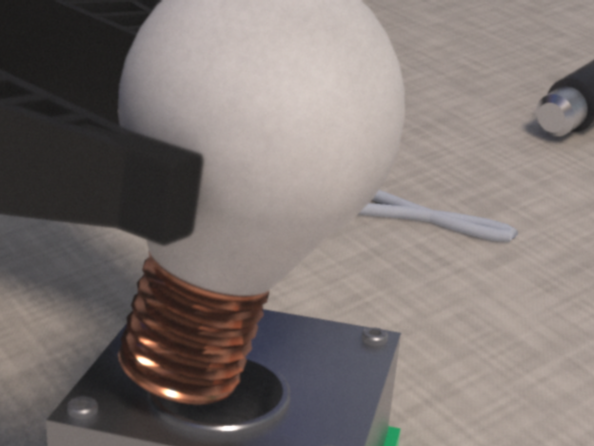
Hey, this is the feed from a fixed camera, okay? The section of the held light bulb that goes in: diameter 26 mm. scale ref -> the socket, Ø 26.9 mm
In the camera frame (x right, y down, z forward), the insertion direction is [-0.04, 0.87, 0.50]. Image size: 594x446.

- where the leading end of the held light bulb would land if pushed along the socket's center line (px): [176, 388]
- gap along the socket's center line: 0.0045 m
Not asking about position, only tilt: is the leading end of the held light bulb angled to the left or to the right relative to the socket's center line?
left
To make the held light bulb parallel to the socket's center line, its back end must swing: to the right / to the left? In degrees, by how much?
15 degrees left
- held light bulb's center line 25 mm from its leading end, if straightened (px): [178, 259]
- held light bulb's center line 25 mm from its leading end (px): [211, 264]
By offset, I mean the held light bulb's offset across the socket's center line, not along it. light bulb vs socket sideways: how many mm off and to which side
8.8 mm, left
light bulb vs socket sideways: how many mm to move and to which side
8.8 mm, right
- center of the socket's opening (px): [219, 387]
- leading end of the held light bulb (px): [176, 370]
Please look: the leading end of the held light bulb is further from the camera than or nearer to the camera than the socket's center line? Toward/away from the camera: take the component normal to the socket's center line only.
nearer
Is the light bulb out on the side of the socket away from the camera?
No
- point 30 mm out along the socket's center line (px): [223, 257]
